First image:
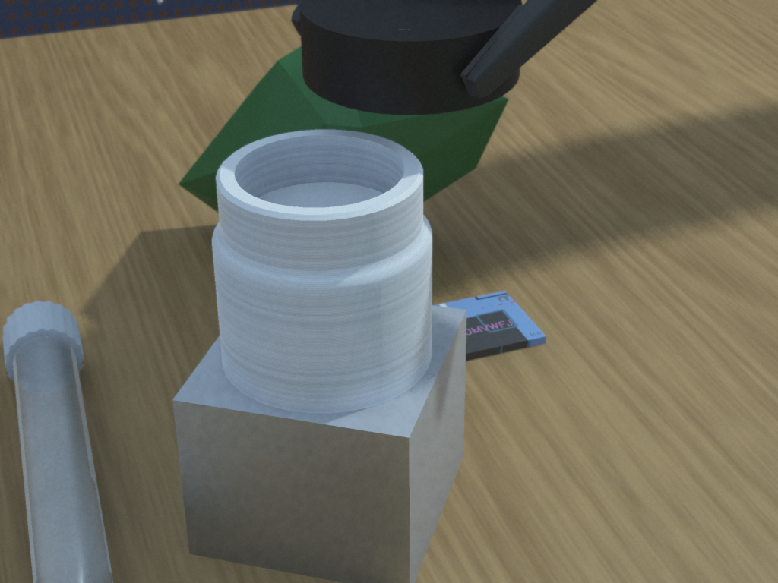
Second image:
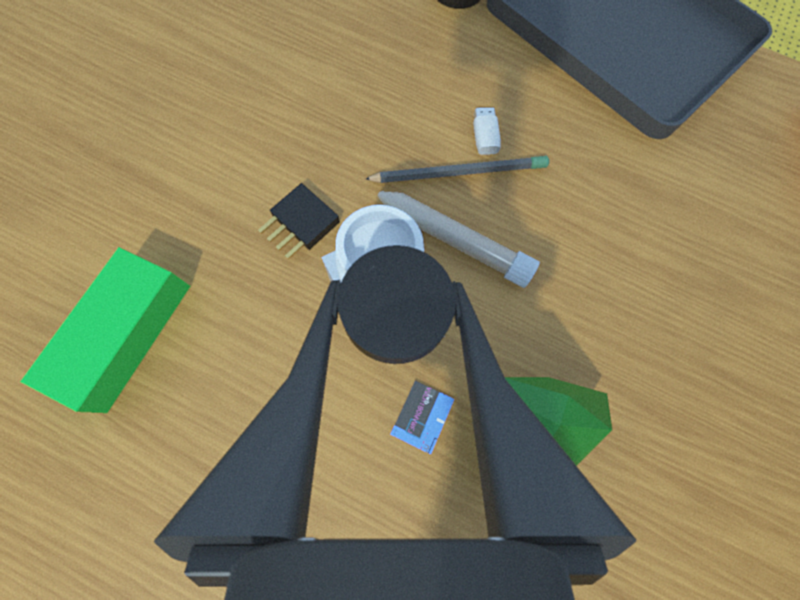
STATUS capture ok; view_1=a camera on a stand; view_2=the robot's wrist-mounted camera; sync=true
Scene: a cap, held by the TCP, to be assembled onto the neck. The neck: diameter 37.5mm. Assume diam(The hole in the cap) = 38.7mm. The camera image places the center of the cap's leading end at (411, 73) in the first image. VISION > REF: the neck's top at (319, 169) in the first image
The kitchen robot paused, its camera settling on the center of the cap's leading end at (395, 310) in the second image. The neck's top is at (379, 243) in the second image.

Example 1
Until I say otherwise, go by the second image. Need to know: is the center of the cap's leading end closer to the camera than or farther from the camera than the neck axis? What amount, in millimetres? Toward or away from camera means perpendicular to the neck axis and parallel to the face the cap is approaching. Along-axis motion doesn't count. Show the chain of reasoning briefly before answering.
The second image: lower end at (395, 310), neck at (379, 243)
The first image: lower end at (411, 73), neck at (319, 169)
Let g be the gap along the axis, d the offset away from the second image's camera, and s the offset to the right in the second image
s ≈ 7.0 mm
In the second image it looks -25.8 mm out along the axis: 0.41 g + 0.91 d - 0.04 s = -25.8
In the first image it looks 18.1 mm out along the axis: 0.91 g - 0.29 d + 0.32 s = 18.1
Solving: g = 7.4 mm, d = -31.4 mm
Answer: Closer, 31.4 mm
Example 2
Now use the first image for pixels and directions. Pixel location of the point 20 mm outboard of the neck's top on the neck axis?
(315, 64)
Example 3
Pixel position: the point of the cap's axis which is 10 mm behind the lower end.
(411, 24)
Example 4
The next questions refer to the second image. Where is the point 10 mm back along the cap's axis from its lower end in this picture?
(396, 302)
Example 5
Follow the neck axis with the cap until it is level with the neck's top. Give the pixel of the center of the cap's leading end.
(395, 314)
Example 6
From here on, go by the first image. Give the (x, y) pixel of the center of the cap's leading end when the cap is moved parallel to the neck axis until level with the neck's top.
(411, 109)
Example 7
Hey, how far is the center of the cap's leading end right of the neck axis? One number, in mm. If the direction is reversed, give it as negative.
17.5
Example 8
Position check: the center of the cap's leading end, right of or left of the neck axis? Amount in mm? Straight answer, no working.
Right, 17.5 mm
